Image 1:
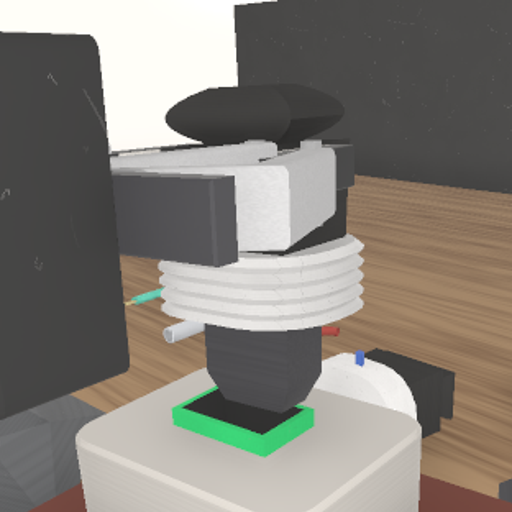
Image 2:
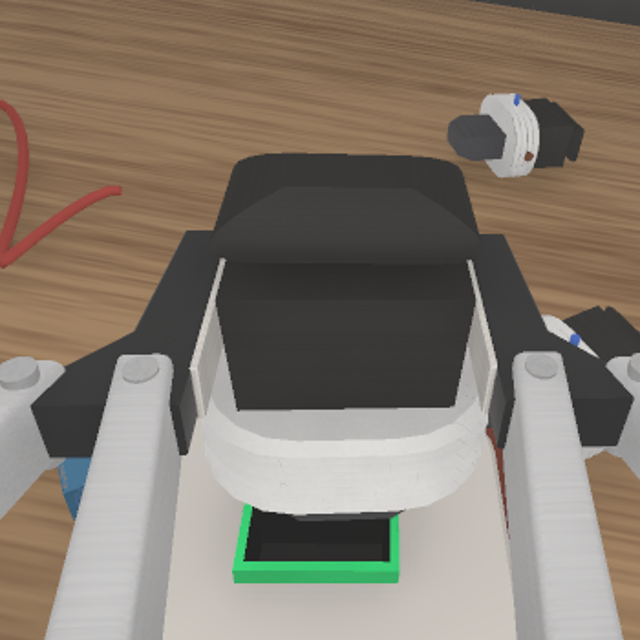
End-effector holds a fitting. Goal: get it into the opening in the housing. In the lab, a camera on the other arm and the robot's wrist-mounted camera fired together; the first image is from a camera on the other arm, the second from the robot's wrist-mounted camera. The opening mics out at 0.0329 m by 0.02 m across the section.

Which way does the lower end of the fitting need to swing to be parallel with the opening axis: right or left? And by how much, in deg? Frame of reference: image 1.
0.5° right
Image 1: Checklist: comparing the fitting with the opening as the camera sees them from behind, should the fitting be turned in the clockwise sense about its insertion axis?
Yes
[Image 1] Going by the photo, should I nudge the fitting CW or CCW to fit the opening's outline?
Nudge it 1.7° CW.
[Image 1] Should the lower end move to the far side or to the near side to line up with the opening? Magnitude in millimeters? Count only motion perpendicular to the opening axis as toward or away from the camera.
0.7 mm to the far side
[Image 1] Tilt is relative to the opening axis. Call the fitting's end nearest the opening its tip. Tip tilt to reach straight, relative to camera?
3.4° away from the camera.
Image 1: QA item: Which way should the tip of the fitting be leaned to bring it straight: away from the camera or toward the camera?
The tip should be leaned 3.4° away from the camera.
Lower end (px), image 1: x=265, y=399
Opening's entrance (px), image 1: x=242, y=408
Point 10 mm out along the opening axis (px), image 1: x=240, y=378
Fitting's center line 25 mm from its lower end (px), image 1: x=261, y=320
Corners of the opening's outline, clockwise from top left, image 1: x=181, y=407, x=223, y=385, x=304, y=409, x=262, y=435
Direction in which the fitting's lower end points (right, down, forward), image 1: [0.05, 0.93, 0.36]
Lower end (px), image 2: x=347, y=496
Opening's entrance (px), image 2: x=321, y=519
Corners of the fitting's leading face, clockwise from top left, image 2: x=304, y=476, x=389, y=473, x=392, y=518, x=300, y=521
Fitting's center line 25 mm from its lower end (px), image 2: x=347, y=428
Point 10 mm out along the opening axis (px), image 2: x=321, y=496
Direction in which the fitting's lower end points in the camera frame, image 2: [-0.07, 0.82, 0.56]
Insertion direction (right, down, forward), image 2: [-0.10, 0.79, 0.60]
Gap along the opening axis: 2.8 mm
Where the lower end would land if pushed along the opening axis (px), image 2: x=346, y=503
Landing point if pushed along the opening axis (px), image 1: x=265, y=408
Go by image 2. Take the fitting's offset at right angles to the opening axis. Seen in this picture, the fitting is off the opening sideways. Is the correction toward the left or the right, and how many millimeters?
Toward the left, 5.9 mm
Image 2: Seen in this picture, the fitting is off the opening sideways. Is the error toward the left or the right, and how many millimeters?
Toward the right, 5.9 mm
